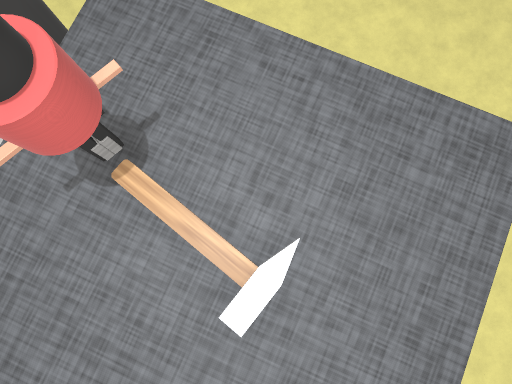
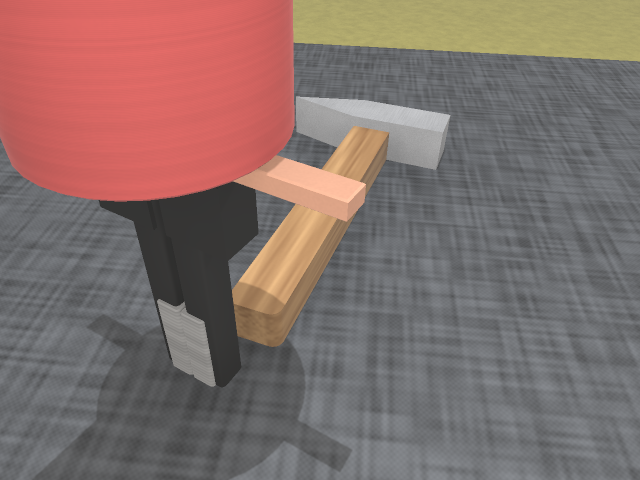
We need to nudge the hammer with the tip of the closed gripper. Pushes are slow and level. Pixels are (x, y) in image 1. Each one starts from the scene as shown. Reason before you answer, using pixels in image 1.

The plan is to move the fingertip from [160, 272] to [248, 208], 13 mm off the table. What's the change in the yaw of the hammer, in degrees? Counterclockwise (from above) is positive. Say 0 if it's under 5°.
Center of mass: [251, 282]
Looking along the push, its line passes 60 mm left of the center of mass.
Pushing on the left turns it clockwise.
Answer: -54

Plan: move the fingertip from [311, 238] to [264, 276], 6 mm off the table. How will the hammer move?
Center of mass: [251, 282]
Looking along the push, its line passes 4 mm left of the center of mass.
The fingertip meets that side 61° from head-on, so it slides along it, and the force ends up right of the center of mass.
That turns it counterclockwise.
Answer: It slides, and turns counterclockwise by about 15° (seen from above).
